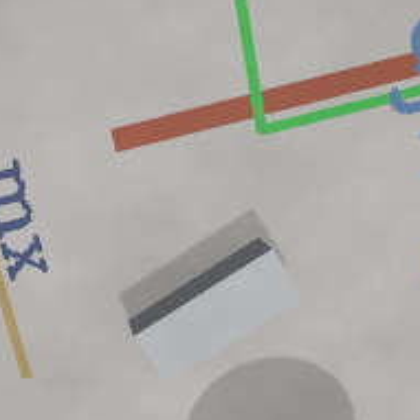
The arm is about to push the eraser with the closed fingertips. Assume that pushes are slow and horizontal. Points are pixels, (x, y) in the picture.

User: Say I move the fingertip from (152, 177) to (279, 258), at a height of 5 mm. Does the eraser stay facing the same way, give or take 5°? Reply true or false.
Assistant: false
